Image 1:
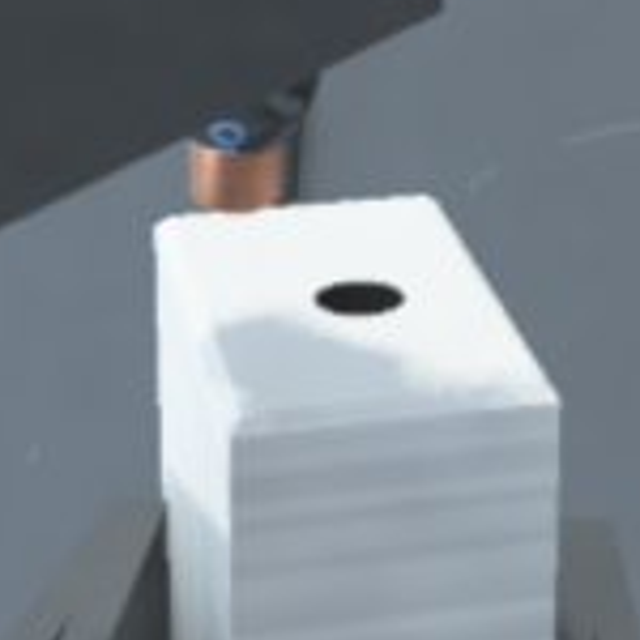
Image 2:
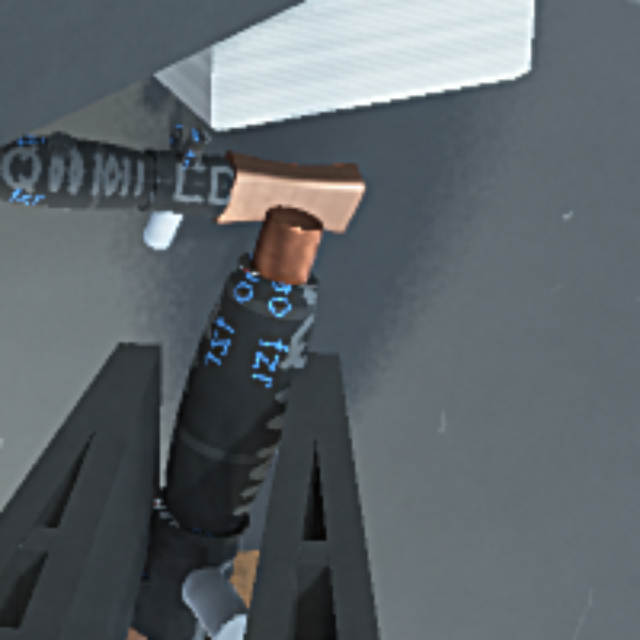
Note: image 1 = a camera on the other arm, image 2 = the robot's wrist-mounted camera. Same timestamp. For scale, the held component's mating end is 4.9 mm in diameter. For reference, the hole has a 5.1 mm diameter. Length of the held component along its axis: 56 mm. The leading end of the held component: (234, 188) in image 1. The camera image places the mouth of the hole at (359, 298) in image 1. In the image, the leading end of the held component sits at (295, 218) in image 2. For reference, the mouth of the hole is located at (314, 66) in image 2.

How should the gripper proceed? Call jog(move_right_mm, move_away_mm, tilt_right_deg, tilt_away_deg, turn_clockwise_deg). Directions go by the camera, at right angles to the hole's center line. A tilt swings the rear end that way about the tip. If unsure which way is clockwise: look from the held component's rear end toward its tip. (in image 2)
jog(1.1, 9.4, 15, 6, 0)
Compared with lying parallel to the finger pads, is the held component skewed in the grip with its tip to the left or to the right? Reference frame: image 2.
Right
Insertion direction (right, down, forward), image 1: [-0.03, 0.95, 0.30]
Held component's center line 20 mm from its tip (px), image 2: (225, 436)
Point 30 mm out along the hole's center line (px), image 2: (302, 378)
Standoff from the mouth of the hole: 0.94 cm
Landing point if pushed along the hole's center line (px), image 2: (299, 110)
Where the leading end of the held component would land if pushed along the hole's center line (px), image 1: (237, 350)
